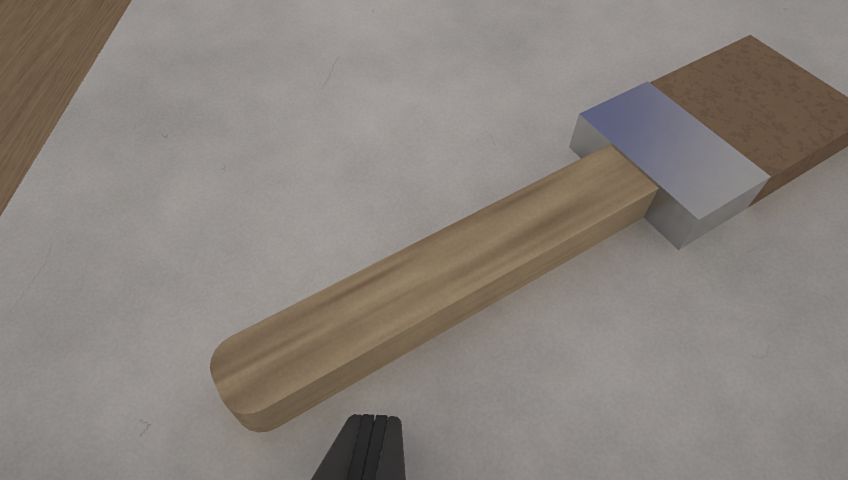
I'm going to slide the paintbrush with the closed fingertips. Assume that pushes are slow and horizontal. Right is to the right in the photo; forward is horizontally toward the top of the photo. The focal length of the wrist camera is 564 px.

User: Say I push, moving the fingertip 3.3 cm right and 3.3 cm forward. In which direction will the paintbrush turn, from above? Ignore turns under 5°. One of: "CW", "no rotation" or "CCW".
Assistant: no rotation
